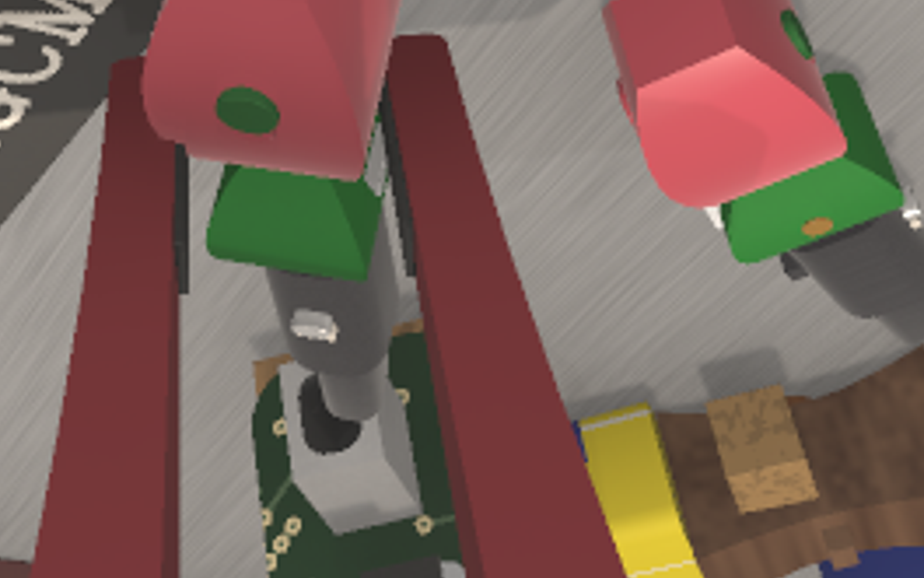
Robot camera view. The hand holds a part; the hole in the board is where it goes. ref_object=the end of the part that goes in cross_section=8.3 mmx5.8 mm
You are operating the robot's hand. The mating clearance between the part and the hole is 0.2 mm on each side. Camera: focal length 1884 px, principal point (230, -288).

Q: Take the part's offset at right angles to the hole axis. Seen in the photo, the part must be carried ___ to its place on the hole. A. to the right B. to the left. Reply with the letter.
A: B
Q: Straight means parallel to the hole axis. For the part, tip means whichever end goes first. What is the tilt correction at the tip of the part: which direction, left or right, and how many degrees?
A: Right, 10°
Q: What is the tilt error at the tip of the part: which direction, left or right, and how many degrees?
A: Left, 10°
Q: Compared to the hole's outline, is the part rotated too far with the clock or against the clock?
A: with
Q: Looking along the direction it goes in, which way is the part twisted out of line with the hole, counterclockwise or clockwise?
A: It's twisted 20° clockwise out of line.
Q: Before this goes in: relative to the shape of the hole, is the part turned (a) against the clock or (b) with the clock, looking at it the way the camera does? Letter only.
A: b
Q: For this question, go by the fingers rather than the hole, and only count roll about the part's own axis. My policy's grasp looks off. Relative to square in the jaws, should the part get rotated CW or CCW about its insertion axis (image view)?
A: CCW
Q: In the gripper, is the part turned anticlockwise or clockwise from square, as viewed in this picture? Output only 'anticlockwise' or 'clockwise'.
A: clockwise
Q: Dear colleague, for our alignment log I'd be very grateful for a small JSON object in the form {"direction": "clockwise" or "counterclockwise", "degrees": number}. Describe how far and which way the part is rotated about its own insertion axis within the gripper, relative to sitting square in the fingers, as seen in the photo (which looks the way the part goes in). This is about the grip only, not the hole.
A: {"direction": "clockwise", "degrees": 17}
